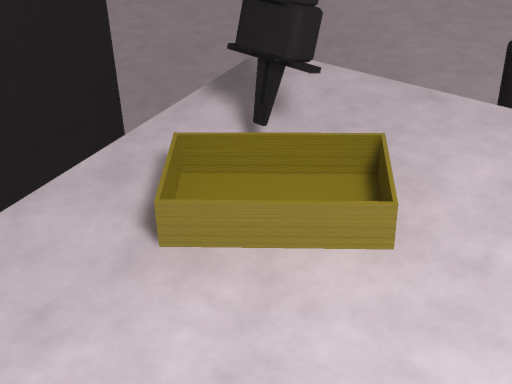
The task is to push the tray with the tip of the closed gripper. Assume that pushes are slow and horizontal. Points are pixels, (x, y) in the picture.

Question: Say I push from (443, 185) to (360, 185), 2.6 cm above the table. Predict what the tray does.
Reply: It slides along with almost no turn.
